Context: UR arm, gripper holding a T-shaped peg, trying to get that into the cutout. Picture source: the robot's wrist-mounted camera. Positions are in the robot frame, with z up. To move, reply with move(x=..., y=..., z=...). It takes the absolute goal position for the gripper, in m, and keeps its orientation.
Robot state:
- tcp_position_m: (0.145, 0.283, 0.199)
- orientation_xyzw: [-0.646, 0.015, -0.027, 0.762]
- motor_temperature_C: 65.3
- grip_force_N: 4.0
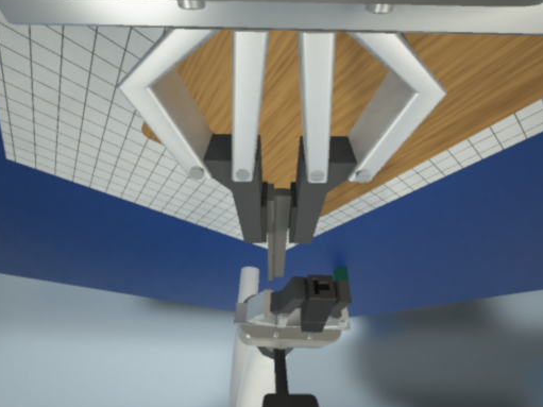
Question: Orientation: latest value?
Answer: [-0.646, 0.015, -0.027, 0.762]
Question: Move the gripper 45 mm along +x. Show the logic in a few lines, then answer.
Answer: Now at (0.145, 0.283, 0.199)
Move by (0.045, 0.000, 0.000)
x: 0.145 + 0.045 = 0.190
y: 0.283 + 0.000 = 0.283
z: 0.199 + 0.000 = 0.199
=> move(x=0.190, y=0.283, z=0.199)
